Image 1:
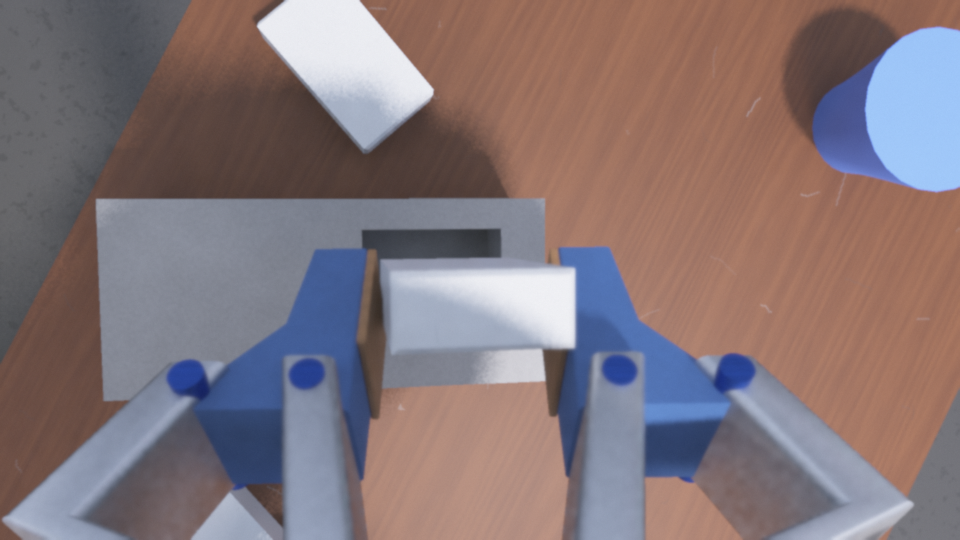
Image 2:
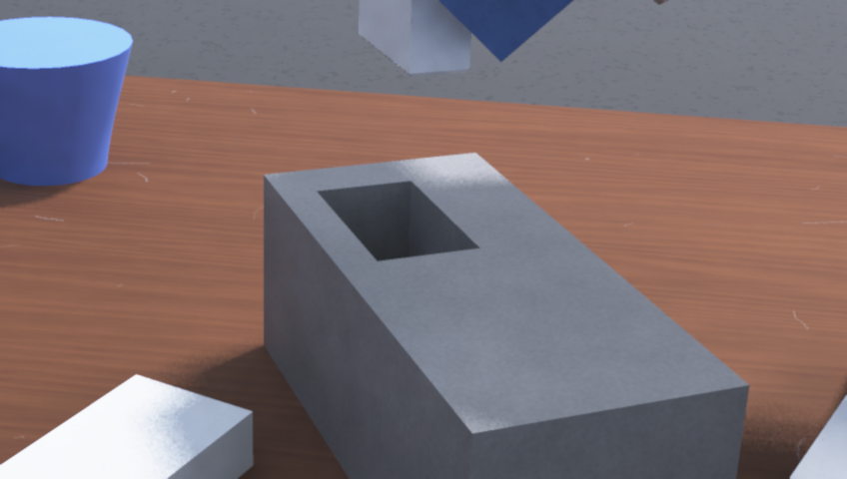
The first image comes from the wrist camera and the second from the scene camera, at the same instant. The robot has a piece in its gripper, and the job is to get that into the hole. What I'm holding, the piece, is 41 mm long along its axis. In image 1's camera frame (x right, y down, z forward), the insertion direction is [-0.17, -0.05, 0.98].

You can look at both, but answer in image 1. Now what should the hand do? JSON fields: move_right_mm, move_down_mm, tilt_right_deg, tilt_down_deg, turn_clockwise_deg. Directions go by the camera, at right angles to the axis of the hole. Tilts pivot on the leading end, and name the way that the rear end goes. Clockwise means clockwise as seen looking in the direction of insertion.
{"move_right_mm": 0.6, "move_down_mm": -1.7, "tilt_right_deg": 0, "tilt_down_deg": 0, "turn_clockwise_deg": 0}
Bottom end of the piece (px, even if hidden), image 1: [445, 286]
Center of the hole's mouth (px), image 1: [433, 269]
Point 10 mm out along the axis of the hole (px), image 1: [437, 271]
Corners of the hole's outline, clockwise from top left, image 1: [361, 229], [501, 228], [501, 307], [363, 311]
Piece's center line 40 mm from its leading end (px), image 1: [484, 310]
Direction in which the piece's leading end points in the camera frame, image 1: [-0.17, -0.05, 0.98]
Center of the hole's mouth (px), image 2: [395, 218]
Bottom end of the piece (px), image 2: [412, 55]
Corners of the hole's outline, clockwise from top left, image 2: [316, 191], [411, 180], [480, 248], [377, 261]
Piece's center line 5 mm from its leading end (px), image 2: [413, 26]
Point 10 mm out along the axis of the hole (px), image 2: [397, 165]
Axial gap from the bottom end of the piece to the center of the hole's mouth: 29.7 mm
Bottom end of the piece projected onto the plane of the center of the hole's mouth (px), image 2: [405, 218]
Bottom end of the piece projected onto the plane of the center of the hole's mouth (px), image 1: [430, 276]
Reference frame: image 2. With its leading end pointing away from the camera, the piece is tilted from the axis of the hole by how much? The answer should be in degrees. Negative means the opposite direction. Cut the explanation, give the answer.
0
